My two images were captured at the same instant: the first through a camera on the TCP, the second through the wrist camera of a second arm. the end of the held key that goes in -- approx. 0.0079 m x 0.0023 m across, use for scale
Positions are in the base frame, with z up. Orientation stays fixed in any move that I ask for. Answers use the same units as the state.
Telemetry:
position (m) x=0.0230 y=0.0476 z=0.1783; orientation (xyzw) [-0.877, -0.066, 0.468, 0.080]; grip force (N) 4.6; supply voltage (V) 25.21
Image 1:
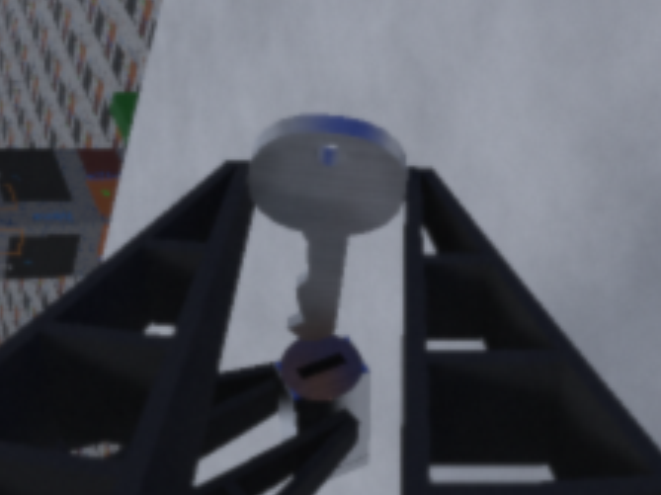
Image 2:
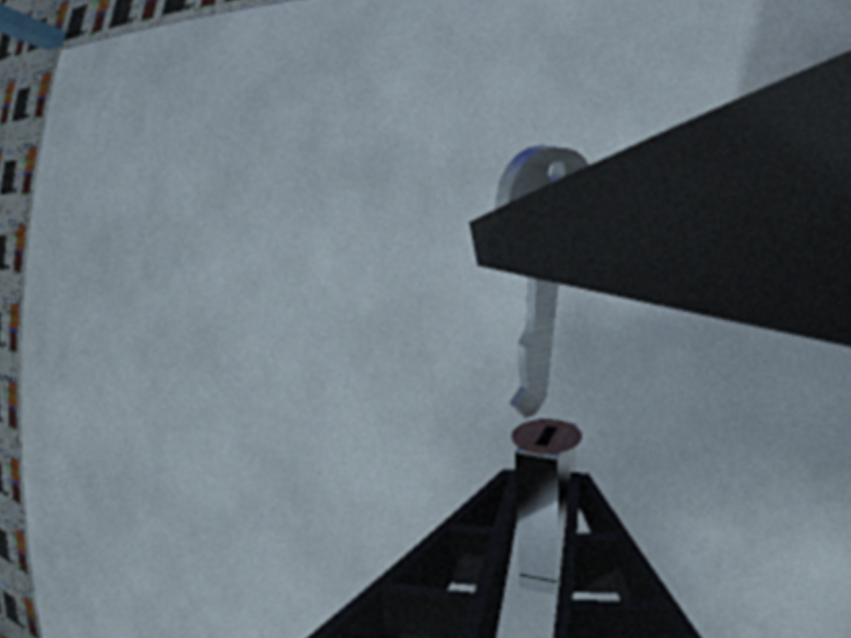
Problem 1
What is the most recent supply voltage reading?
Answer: 25.21 V
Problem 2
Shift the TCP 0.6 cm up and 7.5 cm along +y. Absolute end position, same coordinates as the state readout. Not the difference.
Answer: x=0.0230 y=0.1226 z=0.1843
